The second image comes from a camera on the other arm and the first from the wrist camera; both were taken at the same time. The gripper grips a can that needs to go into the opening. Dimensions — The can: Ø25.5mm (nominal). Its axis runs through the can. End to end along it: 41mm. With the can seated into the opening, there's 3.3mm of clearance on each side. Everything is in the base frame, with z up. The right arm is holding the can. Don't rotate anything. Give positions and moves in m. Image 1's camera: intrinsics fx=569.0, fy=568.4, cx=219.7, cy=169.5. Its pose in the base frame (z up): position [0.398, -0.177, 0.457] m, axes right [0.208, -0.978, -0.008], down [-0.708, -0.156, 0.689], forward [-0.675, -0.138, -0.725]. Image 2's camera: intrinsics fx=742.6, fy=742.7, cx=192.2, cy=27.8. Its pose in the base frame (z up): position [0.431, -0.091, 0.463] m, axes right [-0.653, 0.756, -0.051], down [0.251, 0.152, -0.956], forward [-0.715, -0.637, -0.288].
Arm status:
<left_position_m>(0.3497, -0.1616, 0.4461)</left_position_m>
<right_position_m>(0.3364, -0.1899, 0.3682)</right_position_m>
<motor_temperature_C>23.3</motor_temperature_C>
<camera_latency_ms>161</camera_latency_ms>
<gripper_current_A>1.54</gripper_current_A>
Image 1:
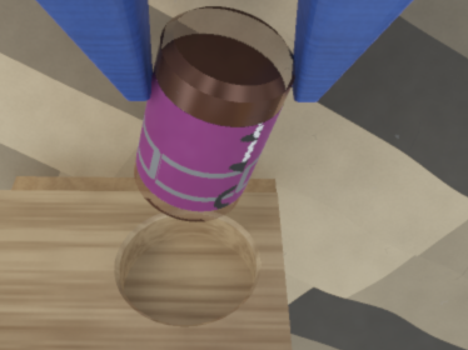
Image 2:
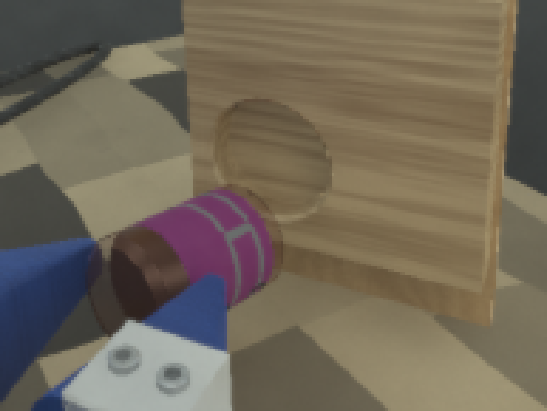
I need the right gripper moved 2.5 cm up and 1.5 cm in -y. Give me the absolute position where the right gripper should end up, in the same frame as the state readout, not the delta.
(0.3364, -0.2049, 0.3932)

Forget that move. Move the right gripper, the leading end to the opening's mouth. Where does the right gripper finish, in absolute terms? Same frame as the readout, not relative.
(0.3226, -0.1929, 0.3809)
